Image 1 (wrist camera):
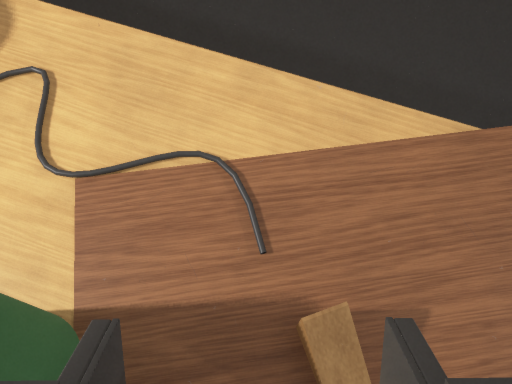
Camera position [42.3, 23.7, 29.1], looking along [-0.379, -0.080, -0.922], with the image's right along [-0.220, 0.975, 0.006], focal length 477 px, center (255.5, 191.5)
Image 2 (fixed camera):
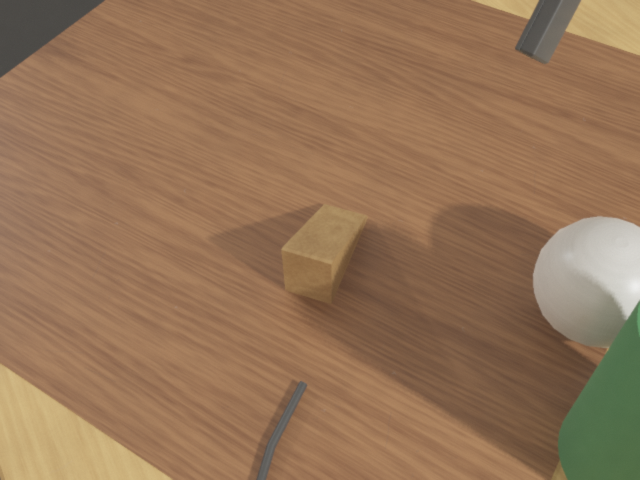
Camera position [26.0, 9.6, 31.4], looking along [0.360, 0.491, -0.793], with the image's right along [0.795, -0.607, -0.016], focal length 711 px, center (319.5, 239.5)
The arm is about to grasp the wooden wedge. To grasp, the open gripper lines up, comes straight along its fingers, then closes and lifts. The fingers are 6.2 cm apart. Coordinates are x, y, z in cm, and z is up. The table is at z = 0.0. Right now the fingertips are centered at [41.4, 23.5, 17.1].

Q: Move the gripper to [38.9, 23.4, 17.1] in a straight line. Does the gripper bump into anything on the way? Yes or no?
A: No
